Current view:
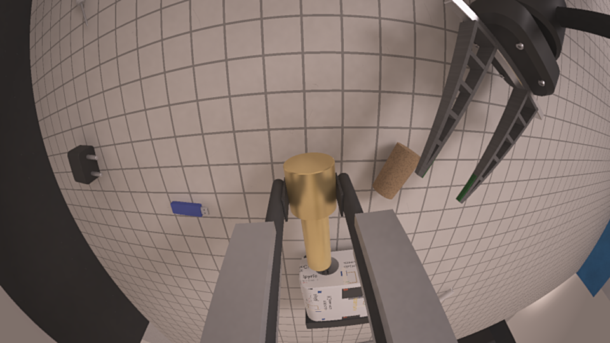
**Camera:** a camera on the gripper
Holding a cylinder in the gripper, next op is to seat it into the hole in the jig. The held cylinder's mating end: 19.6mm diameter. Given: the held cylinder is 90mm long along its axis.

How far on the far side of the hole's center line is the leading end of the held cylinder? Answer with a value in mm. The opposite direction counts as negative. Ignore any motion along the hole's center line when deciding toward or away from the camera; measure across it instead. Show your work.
Tip at (319, 262), hole at (326, 265)
Gap along the axis ≈ 7.9 mm
Pushed straight in, it lands at (320, 267)
Its miss has a component of 1.8 px to the near side
Scale that way ≈ 0.88 px/mm
Offset = 1.8 / 0.88 = 2.0 mm
=> -2.0
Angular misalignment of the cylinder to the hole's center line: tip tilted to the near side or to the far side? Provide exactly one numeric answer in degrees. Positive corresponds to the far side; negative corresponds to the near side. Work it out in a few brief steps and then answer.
If it were straight, the cylinder would be seen about 41° from end-on
It's seen about 41° from end-on
Its tail end leans 41 - 41 = 0°
=> 0
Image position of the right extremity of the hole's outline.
(338, 263)
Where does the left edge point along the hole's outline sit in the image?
(313, 266)
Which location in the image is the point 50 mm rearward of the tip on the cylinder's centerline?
(314, 214)
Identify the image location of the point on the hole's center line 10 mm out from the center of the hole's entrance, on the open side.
(325, 257)
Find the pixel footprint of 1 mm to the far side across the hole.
0.9
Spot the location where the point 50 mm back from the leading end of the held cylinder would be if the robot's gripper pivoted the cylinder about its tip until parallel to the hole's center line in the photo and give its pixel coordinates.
(313, 214)
